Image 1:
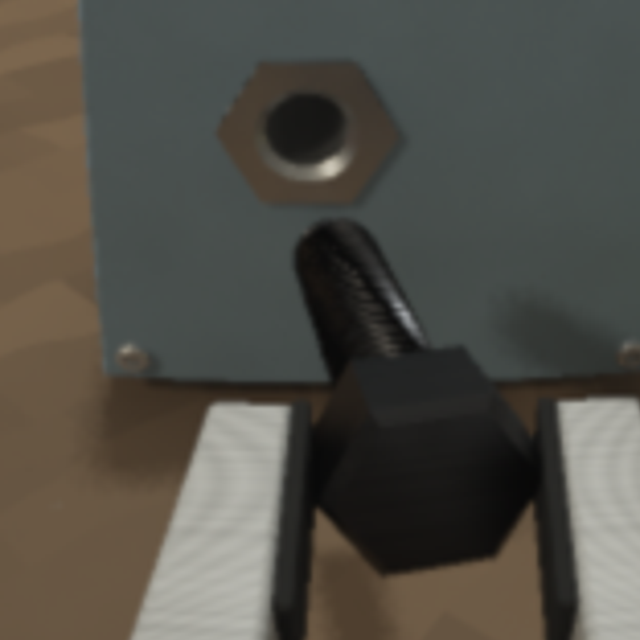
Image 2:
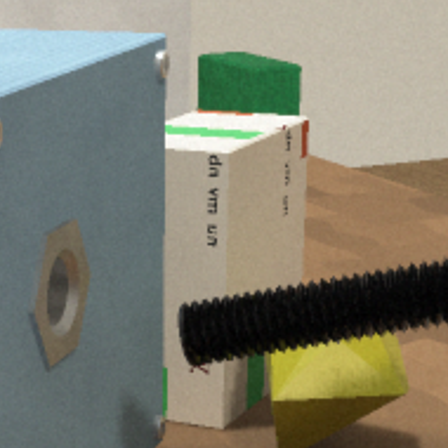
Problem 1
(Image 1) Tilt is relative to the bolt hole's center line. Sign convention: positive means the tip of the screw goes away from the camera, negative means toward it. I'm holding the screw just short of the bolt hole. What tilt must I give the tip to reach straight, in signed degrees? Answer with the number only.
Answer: -13
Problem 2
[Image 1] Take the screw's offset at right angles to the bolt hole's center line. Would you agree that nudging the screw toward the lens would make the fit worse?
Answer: No
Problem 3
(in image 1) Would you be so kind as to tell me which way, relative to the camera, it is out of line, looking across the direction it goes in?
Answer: Away from the camera
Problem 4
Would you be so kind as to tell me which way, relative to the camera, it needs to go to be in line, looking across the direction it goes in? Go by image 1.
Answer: Toward the camera
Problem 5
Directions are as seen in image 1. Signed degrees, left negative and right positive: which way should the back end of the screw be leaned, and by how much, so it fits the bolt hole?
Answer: -7°
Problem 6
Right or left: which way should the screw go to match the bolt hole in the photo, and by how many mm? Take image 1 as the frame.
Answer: Left, 3.4 mm
